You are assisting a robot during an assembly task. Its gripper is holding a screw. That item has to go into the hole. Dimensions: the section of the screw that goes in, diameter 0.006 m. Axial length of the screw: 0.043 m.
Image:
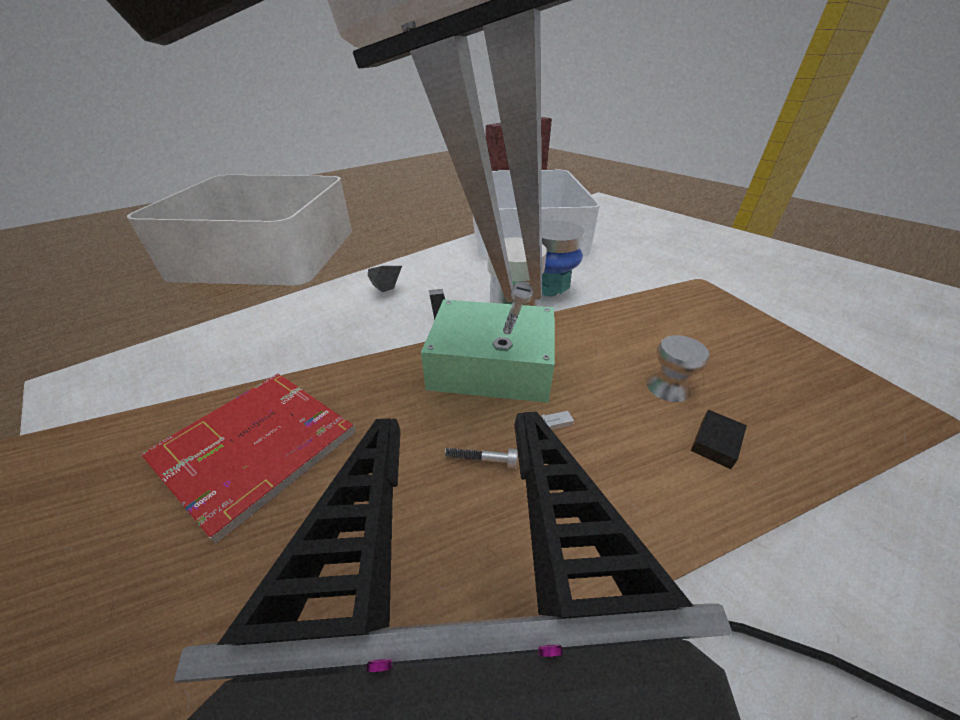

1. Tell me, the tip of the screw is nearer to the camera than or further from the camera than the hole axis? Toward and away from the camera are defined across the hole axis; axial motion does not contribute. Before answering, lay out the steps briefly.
Tip at [507, 331], hole at [502, 342]
Gap along the axis ≈ 14.2 mm
Pushed straight in, it lands at [506, 348]
Its miss has a component of 5.9 px nearer to the camera
Scale that way ≈ 0.91 px/mm
Offset = 5.9 / 0.91 = 6.5 mm
Final answer: Nearer
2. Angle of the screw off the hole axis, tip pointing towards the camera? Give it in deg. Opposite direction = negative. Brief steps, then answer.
If it were straight, the screw would be seen about 55° from end-on
It's seen about 34° from end-on
Its tail end leans 55 - 34 = 21° nearer to the camera, so its tip points further from the camera
Final answer: -21
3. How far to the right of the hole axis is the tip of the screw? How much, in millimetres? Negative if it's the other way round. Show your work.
Tip at [507, 331], hole at [502, 342]
Gap along the axis ≈ 14.2 mm
Pushed straight in, it lands at [506, 348]
Its miss has a component of 3.8 px to the right
Scale that way ≈ 1.49 px/mm
Offset = 3.8 / 1.49 = 2.6 mm
Final answer: 2.6
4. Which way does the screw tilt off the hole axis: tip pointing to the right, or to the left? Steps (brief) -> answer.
Tip at [507, 331]
30 mm back along its center line: [518, 303]
If it were straight, that would be at [509, 289]
The difference has a component of 9.1 px to the right
At about 1.73 px/mm, that's 9.1 / 1.73 = 5.3 mm
Its tail end leans asin(5.3 / 30) = 10° that way, so its tip points to the left
Final answer: Left
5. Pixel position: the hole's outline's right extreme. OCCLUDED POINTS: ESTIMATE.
[507, 342]
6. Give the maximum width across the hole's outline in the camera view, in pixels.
10 px
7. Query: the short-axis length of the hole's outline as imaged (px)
6 px
